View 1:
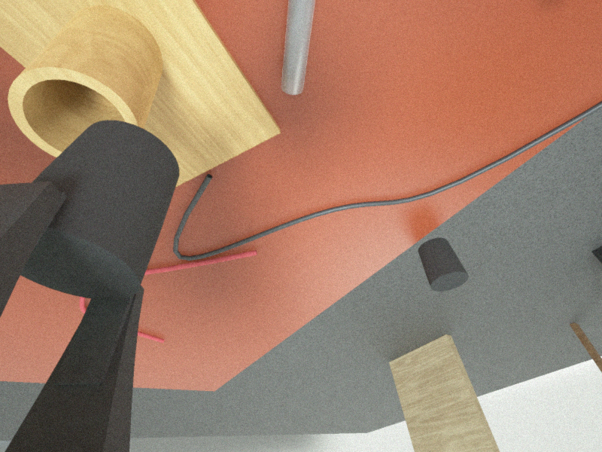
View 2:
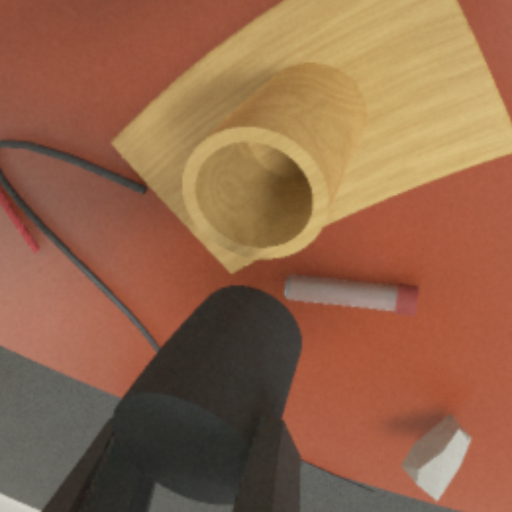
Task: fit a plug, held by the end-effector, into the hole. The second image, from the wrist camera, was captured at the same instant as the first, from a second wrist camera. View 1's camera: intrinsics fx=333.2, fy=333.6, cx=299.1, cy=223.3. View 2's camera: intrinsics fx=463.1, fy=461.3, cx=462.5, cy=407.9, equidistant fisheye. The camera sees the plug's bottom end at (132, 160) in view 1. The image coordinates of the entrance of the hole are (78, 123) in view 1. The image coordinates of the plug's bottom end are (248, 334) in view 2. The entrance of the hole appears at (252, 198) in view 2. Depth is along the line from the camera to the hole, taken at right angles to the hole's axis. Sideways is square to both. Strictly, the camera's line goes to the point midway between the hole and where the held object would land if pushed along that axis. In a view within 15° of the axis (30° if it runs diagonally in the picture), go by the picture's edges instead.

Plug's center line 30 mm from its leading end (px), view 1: (80, 245)
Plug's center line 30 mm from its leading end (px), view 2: (196, 431)
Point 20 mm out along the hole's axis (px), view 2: (220, 250)
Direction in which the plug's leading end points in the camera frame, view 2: [0.01, -0.70, 0.71]
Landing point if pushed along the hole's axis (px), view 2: (274, 270)
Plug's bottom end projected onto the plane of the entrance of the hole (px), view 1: (147, 116)
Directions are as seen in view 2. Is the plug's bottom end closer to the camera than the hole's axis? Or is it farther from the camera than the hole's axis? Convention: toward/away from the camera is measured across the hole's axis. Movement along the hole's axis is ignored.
Farther
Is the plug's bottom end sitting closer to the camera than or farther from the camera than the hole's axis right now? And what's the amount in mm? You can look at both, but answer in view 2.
Farther, 18 mm
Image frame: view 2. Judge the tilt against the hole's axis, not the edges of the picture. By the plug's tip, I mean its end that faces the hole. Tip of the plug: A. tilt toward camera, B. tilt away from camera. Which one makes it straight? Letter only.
A
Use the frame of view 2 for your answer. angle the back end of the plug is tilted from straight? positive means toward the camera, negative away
+9°
